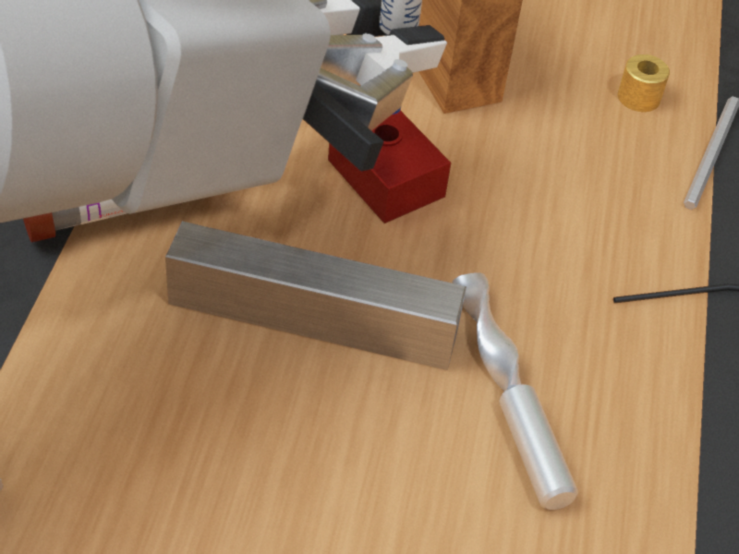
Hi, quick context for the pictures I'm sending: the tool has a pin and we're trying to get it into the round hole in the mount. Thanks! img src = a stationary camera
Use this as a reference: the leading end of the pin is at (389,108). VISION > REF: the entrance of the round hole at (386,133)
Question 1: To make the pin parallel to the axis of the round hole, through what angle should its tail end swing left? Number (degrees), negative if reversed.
0

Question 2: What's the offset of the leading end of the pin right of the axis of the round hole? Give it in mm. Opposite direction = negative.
-0.1

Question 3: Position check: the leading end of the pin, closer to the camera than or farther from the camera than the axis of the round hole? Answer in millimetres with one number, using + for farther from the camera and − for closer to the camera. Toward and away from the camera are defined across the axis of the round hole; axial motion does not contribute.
-0.1

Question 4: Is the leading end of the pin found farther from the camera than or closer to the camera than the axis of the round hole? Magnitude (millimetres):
0.1 mm closer
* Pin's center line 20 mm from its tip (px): (394,65)
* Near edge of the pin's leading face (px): (388,114)
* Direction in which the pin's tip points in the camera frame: [-0.08, 0.65, 0.75]
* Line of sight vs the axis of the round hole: 48°
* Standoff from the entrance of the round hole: 12.2 mm
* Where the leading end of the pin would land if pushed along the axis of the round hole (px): (386,133)
